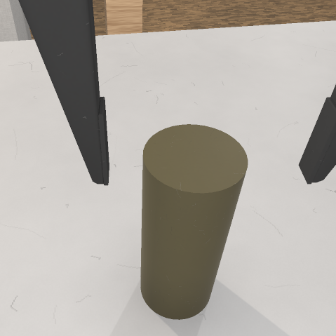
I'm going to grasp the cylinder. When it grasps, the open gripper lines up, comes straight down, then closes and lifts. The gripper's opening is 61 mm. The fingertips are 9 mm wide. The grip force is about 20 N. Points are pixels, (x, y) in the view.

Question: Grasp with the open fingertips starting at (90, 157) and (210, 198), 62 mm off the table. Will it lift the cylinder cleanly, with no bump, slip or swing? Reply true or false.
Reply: false
